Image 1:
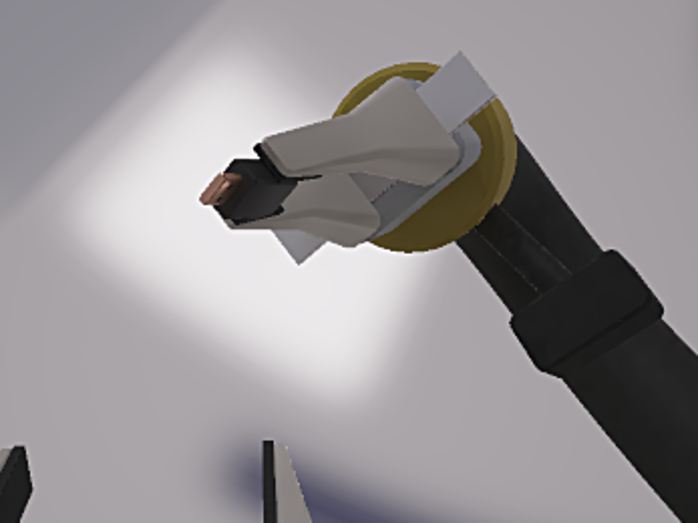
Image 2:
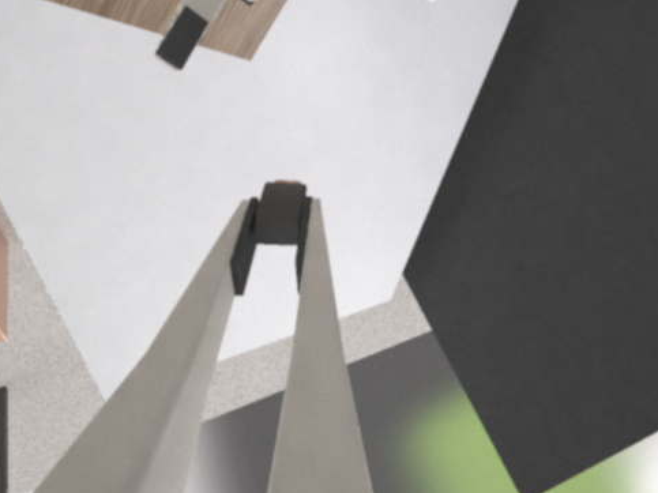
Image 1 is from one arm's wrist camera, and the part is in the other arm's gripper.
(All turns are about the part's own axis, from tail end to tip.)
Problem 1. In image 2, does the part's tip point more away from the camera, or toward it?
Away
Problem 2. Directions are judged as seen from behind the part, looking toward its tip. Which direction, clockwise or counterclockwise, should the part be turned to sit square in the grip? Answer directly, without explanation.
Counterclockwise
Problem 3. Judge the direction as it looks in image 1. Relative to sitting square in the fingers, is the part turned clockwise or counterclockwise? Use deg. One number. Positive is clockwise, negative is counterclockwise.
-5
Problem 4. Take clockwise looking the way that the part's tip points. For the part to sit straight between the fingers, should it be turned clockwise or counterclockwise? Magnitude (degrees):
5 degrees counterclockwise
